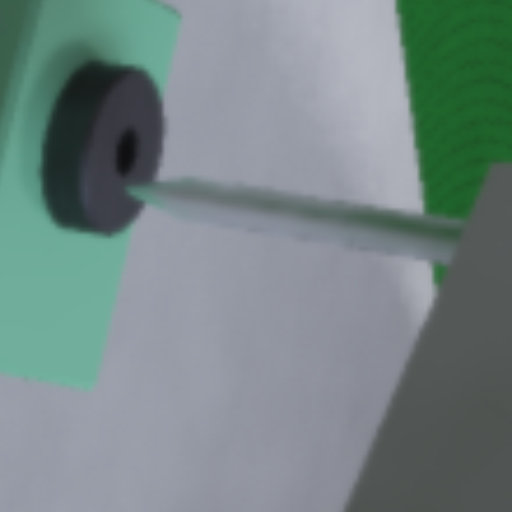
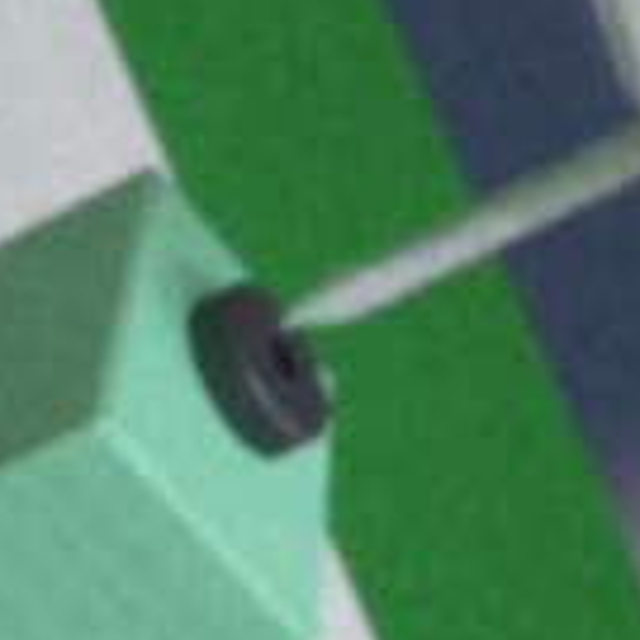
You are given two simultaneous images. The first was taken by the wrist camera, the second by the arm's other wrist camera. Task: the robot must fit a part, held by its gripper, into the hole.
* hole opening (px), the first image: (126, 151)
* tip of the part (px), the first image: (127, 189)
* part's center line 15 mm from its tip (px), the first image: (290, 215)
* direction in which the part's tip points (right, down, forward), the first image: [-0.95, -0.09, 0.30]
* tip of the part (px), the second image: (281, 325)
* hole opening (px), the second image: (282, 358)
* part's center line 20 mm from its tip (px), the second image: (504, 216)
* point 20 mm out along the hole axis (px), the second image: (495, 254)
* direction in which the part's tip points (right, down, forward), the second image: [-0.89, 0.42, 0.17]
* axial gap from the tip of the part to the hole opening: 3 mm
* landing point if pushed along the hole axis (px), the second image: (245, 343)
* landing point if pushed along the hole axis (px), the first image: (92, 183)
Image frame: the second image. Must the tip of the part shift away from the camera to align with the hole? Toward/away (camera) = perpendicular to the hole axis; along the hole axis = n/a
yes
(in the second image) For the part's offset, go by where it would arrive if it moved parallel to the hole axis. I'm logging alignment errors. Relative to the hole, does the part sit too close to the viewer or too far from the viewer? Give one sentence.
It sits too close to the viewer.
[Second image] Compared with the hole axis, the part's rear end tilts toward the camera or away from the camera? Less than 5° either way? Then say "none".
none
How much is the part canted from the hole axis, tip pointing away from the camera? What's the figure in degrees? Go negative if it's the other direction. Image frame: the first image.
0
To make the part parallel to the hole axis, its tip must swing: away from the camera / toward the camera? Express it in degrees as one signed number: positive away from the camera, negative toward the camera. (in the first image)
0
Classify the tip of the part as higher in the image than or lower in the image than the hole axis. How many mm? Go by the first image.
3 mm lower
